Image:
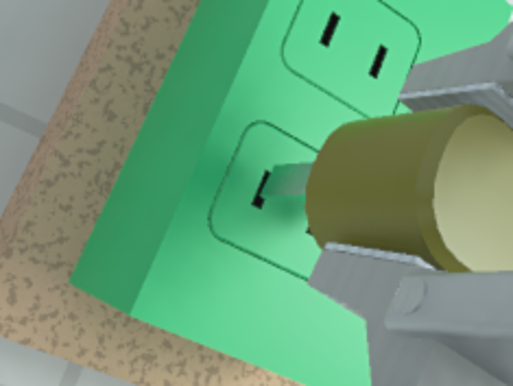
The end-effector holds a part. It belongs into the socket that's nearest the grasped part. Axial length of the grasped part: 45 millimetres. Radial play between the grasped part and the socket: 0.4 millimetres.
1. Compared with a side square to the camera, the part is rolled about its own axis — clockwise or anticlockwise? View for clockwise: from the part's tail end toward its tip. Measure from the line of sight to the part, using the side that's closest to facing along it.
clockwise
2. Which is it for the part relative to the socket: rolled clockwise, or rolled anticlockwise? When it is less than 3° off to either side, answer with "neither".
clockwise
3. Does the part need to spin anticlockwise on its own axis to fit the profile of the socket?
yes
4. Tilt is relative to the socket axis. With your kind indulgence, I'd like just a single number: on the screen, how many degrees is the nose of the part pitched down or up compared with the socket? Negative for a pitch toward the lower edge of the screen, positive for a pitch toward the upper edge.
-3°
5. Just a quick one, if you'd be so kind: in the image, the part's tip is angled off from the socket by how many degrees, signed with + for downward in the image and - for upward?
+3°
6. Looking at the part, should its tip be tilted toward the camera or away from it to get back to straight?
away
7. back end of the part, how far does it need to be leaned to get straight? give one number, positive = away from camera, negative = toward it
-6°
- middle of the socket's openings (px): (290, 203)
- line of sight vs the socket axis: 30°
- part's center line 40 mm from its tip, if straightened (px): (441, 211)
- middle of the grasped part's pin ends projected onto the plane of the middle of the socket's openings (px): (286, 199)
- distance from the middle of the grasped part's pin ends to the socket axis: 1.3 mm
